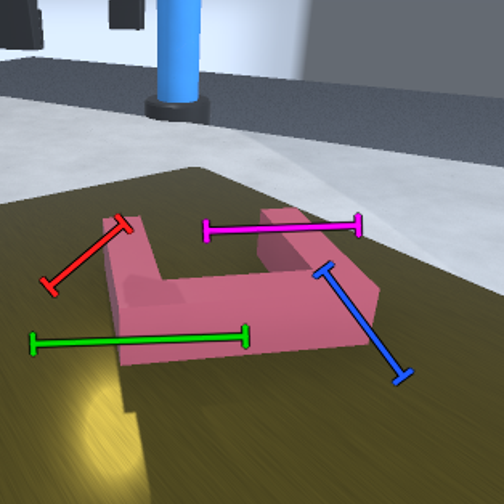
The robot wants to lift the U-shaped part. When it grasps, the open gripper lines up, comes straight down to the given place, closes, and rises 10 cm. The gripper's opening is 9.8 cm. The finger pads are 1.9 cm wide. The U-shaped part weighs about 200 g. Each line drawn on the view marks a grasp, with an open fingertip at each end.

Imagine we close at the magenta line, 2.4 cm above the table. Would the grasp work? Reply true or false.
true
